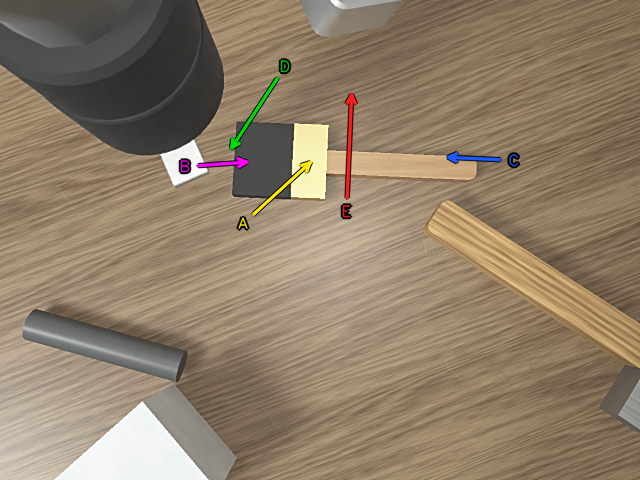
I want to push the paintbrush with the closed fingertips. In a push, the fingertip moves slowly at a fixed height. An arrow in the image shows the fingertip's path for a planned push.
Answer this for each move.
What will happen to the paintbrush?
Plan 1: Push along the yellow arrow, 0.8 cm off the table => It slides, and turns clockwise by about 15° (seen from above).
